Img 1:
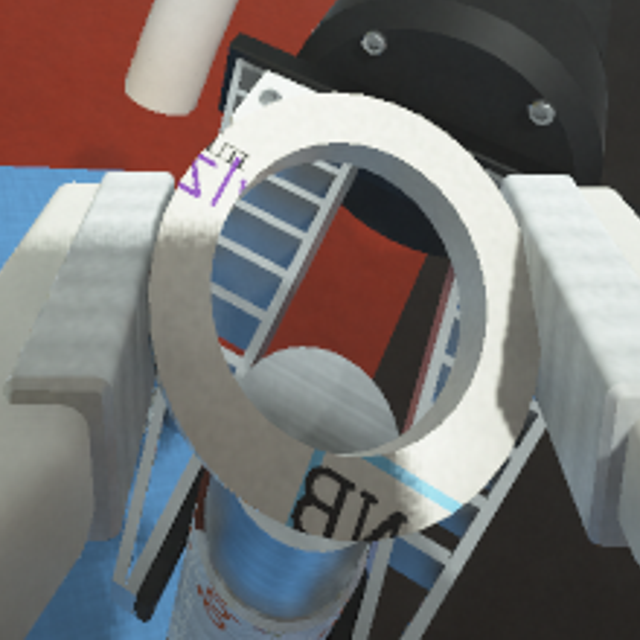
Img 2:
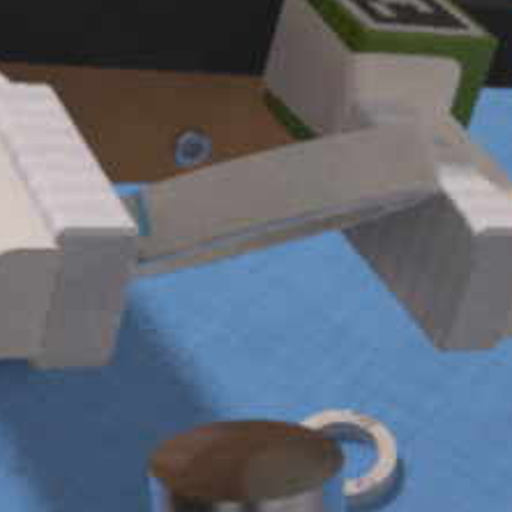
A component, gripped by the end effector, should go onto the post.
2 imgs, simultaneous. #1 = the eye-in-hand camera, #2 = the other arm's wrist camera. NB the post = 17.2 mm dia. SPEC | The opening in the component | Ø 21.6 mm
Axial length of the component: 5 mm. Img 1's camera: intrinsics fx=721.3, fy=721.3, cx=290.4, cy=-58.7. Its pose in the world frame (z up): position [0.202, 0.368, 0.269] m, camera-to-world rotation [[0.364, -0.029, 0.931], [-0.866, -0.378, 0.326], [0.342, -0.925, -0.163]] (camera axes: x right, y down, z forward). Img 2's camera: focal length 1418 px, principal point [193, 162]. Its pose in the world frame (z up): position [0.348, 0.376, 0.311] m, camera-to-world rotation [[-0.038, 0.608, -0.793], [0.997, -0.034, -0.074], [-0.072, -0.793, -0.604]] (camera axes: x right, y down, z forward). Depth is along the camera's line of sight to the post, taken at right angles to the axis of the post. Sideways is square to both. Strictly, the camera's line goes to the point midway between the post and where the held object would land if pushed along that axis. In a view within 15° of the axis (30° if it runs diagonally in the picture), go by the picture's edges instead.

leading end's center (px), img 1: [335, 293]
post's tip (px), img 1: [312, 438]
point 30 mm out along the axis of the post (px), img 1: [385, 247]
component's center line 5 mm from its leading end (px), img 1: [351, 283]
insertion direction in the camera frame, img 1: [-0.16, 0.83, 0.53]
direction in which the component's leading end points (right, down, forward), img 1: [-0.19, 0.55, 0.82]
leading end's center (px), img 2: [266, 239]
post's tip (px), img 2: [246, 458]
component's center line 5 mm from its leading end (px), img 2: [250, 182]
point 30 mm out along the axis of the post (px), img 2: [231, 122]
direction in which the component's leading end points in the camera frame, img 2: [0.25, 0.96, -0.12]
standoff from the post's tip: 20.2 mm
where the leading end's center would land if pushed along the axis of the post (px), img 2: [275, 463]
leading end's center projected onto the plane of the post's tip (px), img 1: [295, 411]

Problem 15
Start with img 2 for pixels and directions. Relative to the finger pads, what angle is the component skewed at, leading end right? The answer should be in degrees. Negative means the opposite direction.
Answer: 11

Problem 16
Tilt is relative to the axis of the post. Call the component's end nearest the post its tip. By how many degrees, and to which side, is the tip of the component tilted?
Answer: 13° to the right

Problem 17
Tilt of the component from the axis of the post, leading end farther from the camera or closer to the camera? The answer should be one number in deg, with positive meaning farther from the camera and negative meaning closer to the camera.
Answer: -20

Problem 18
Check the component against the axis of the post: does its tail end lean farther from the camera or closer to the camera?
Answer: farther

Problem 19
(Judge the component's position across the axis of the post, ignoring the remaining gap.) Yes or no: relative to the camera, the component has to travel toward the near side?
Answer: No

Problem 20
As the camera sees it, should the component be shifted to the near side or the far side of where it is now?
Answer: the far side
